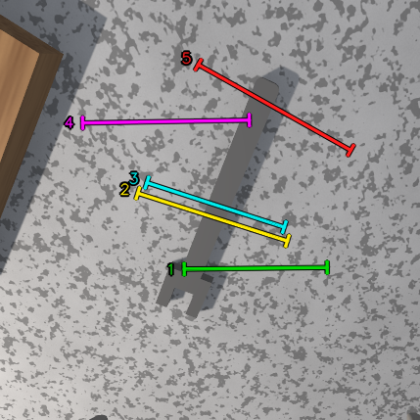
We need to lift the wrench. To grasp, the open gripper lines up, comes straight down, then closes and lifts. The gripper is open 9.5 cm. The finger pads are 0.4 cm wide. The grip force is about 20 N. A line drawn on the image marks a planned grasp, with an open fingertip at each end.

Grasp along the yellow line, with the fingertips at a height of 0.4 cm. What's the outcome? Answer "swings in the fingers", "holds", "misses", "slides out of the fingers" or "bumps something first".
holds
